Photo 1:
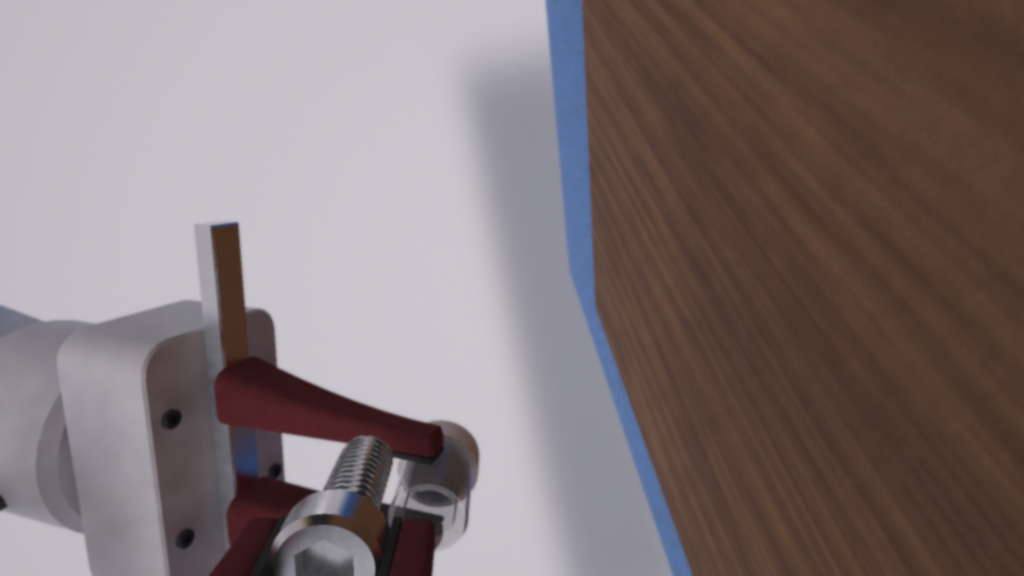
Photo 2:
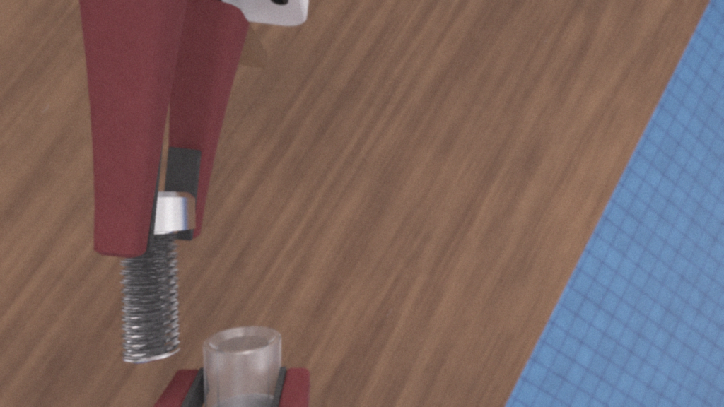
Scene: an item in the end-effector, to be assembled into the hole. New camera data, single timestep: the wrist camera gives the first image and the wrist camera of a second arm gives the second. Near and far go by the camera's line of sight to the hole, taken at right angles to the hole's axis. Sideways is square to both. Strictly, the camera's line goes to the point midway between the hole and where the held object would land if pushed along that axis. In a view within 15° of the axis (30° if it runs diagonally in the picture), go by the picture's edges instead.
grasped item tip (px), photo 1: [367, 458]
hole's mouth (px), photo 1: [428, 518]
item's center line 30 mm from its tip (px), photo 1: [332, 548]
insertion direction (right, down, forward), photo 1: [-0.02, -0.23, 0.97]
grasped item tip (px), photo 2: [151, 353]
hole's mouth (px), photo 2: [243, 338]
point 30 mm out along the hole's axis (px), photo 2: [241, 220]
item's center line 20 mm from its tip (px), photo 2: [150, 261]
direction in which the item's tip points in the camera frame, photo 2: [0.02, 1.00, 0.00]
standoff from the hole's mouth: 1.9 mm
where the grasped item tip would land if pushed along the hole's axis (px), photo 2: [151, 361]
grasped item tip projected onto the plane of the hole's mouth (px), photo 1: [369, 454]
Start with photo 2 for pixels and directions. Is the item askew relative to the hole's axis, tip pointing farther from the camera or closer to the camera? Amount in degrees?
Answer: closer, 2°
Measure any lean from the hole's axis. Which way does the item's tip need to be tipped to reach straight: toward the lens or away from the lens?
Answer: Away from the lens, by 2°.
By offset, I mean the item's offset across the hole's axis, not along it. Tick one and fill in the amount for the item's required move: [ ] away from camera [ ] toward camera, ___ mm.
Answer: Away from camera, 6.6 mm
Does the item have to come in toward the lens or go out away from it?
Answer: out
